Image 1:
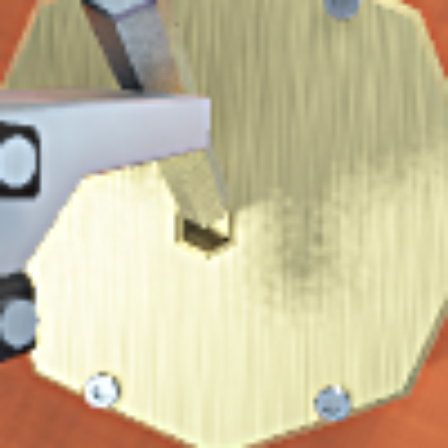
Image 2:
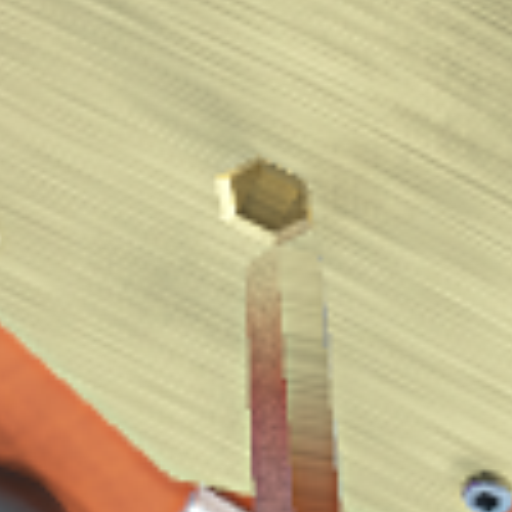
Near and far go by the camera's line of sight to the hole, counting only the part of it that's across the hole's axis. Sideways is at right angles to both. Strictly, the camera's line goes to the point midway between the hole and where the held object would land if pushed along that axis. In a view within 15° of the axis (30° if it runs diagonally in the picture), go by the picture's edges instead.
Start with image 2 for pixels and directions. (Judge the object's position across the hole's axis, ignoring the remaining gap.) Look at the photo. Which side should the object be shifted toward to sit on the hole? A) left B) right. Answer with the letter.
A

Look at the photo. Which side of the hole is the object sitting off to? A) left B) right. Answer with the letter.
B

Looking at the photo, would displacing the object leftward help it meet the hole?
Yes

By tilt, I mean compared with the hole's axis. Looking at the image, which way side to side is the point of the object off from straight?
Left
